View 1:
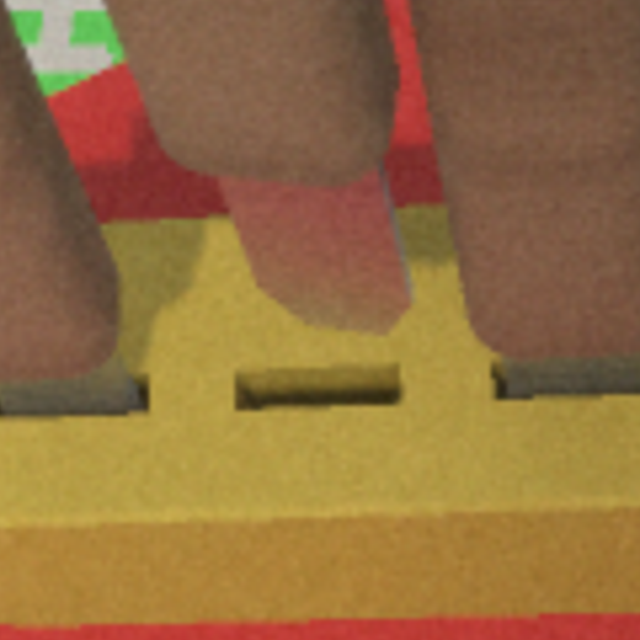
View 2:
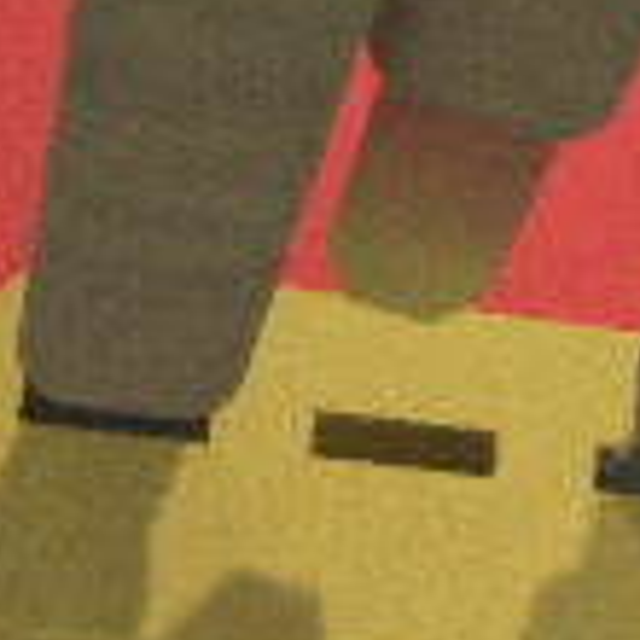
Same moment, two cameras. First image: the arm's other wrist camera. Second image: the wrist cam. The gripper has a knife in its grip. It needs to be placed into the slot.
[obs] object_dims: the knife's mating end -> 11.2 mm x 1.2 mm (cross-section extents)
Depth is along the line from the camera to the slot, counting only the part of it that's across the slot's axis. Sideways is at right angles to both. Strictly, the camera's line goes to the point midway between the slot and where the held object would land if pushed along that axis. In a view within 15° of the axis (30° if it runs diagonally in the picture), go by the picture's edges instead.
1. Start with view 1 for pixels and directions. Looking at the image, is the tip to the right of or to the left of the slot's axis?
right

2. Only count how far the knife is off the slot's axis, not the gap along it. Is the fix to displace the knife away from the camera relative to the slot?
Yes

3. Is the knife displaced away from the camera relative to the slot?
No

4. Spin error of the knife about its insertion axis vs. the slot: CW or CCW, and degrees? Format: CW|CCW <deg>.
CW 10

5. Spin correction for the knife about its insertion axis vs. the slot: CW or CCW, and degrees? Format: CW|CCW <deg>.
CCW 10

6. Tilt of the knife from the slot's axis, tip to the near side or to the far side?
far side
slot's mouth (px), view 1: [318, 387]
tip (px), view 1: [346, 326]
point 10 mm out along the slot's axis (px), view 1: [302, 337]
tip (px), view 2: [389, 308]
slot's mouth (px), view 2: [405, 443]
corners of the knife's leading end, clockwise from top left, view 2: [348, 291], [433, 317], [431, 326], [345, 299]
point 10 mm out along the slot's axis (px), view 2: [427, 400]
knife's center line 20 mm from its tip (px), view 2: [440, 184]
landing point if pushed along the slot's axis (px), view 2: [350, 395]
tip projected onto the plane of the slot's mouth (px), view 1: [372, 420]

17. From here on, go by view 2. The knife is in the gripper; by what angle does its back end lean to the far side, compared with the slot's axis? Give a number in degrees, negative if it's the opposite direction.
+3

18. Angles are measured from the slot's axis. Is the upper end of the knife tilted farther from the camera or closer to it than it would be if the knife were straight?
farther

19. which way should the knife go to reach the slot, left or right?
right

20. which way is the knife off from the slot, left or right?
left
